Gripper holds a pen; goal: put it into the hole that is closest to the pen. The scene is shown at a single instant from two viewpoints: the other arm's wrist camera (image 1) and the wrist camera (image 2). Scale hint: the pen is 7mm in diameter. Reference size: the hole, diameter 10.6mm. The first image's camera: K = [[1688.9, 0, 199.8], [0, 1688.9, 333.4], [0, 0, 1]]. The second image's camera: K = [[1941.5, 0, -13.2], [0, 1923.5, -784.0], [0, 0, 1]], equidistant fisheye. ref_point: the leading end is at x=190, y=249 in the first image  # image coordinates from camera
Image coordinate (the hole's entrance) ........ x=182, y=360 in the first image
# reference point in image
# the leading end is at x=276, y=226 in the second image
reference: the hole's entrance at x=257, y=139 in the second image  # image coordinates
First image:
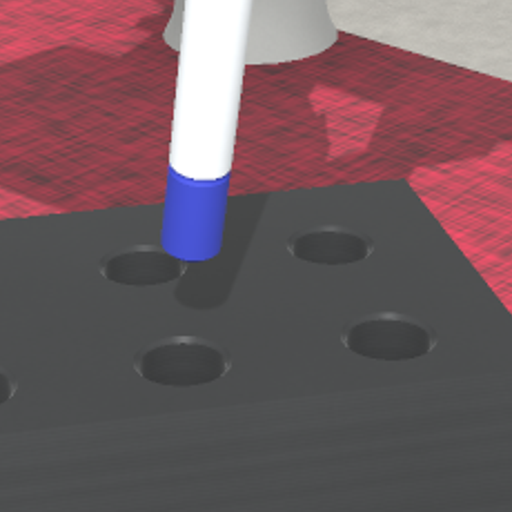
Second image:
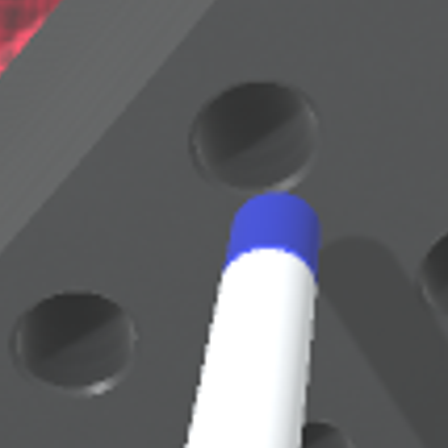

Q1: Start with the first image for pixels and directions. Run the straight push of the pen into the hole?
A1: No. Tilt the pen's back end 6° to the left and 9° away from the viewer, pivoting on its leading end. Then slide it straight in.
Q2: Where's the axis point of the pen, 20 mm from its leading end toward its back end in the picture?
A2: x=207, y=102
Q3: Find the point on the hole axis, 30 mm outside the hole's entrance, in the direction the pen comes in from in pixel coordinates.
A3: x=178, y=128
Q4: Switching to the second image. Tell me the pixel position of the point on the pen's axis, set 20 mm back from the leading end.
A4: x=261, y=336
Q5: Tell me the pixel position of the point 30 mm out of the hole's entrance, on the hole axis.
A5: x=308, y=301
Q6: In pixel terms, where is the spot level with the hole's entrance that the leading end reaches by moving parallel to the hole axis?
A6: x=254, y=154
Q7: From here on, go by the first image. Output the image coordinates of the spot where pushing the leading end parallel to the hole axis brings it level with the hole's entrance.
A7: x=191, y=355
